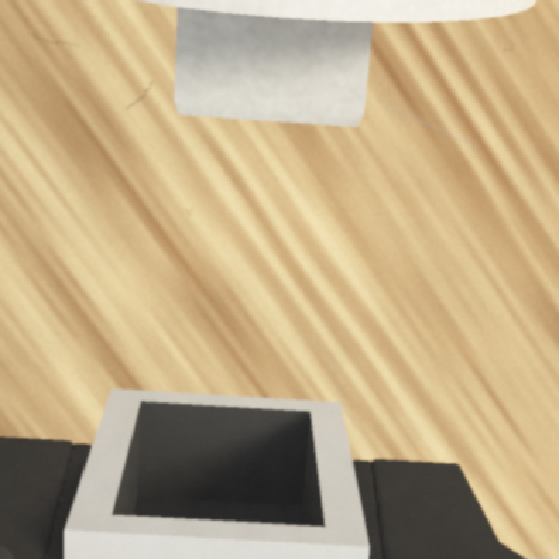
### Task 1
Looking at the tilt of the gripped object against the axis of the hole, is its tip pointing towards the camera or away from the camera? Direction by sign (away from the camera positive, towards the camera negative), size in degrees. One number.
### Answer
+6
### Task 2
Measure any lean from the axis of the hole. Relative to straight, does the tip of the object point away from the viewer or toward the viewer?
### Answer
away
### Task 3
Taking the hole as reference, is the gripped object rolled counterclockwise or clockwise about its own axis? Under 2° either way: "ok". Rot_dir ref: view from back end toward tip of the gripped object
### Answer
ok
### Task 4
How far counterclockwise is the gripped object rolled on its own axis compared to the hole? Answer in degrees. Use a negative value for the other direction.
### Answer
0
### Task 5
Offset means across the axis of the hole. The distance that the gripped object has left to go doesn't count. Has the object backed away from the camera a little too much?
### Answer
Yes
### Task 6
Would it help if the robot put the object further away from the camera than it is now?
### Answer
No
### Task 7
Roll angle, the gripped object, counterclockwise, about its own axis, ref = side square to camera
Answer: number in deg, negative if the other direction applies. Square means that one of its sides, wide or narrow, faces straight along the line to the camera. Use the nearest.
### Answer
+1
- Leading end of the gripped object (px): (267, 89)
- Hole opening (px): (222, 456)
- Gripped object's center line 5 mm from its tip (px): (271, 33)
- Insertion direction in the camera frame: [-0.07, 0.94, 0.33]
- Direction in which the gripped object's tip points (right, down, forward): [-0.07, 0.90, 0.44]
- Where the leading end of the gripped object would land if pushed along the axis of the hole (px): (246, 403)
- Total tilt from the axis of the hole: 6°
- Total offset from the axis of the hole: 14.9 mm
